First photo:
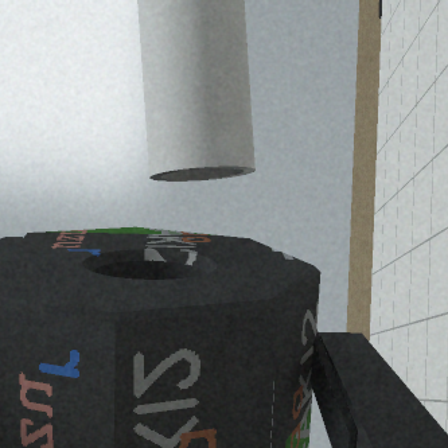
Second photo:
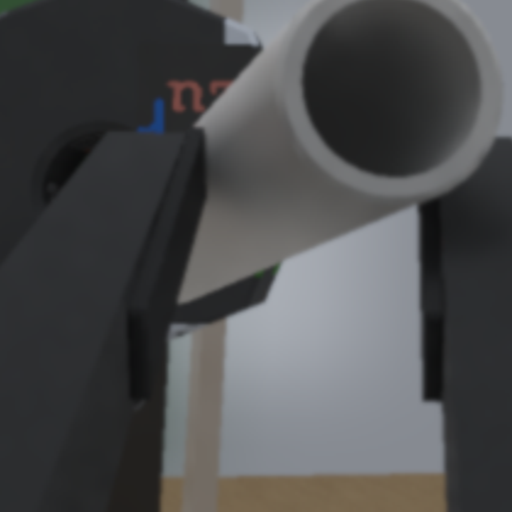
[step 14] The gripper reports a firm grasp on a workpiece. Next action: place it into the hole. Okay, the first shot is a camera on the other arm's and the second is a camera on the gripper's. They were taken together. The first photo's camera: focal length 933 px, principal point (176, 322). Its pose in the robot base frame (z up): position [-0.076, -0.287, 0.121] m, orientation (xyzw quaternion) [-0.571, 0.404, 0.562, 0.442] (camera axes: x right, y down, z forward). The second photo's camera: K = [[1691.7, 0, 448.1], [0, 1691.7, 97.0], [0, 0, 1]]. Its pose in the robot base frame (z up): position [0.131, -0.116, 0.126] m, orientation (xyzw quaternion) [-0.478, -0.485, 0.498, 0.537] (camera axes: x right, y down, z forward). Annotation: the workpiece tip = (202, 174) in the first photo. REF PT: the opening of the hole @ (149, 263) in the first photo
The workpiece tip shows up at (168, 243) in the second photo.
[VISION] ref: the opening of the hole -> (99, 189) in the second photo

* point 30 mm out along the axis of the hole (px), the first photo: (153, 44)
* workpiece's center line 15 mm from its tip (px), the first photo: (195, 74)
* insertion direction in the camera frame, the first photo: [-0.02, 0.96, 0.28]
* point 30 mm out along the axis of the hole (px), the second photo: (57, 180)
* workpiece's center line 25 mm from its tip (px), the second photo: (196, 224)
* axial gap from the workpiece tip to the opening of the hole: 11 mm
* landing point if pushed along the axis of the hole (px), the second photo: (179, 244)
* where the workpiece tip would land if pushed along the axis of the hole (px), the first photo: (200, 248)
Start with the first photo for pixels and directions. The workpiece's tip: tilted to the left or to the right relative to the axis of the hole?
right
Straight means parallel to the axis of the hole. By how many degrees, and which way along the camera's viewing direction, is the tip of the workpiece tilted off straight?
15° toward the camera
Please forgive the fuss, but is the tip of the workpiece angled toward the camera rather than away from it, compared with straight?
Yes
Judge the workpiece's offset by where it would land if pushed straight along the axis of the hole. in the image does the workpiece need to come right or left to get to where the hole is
left
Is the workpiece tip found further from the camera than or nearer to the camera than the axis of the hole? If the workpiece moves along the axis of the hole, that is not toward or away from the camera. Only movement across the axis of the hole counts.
further
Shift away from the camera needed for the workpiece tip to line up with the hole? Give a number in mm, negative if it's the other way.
-11
